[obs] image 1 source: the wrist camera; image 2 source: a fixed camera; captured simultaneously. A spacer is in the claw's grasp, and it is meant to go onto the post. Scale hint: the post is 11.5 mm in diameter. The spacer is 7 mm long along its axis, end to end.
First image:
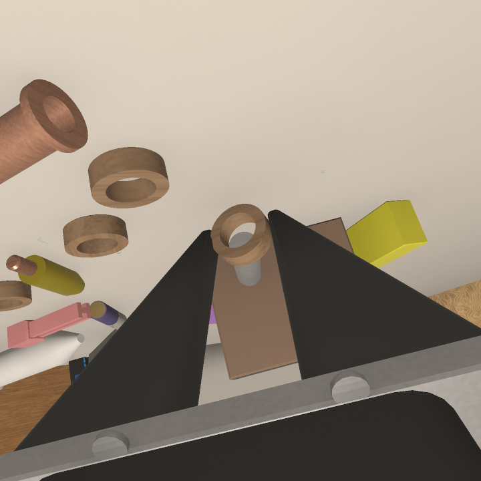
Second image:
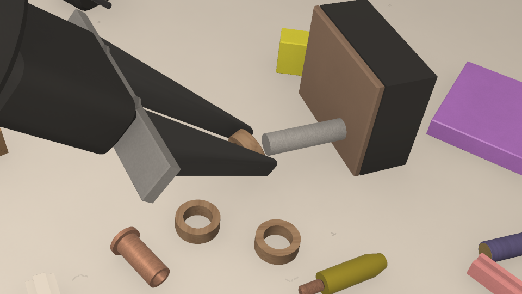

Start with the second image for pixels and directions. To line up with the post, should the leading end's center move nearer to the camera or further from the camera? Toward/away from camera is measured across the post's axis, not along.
Nearer

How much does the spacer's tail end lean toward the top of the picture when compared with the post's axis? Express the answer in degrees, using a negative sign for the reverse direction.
-24

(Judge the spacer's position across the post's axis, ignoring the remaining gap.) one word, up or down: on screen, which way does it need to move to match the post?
down

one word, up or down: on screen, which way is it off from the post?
up
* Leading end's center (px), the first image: (245, 239)
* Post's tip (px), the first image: (244, 246)
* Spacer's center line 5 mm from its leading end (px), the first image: (239, 232)
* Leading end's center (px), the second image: (252, 145)
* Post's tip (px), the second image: (266, 144)
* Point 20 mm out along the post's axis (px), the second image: (229, 152)
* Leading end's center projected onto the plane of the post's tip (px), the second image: (265, 143)
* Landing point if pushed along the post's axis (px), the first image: (246, 245)

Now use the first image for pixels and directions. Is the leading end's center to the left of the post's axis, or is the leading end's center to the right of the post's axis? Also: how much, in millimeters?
Right, 1 mm

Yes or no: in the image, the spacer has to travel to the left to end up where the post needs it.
Yes
